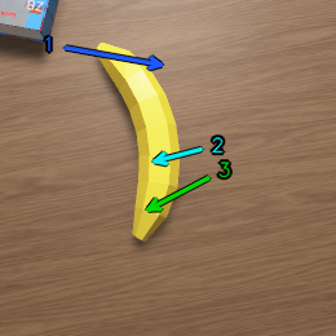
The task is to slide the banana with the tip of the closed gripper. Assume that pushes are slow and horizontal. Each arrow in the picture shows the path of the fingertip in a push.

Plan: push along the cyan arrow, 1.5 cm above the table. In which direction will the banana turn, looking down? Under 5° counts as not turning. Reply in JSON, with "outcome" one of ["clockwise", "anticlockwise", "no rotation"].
{"outcome": "clockwise"}

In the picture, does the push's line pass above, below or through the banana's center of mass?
Below it

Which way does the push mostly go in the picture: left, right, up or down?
left
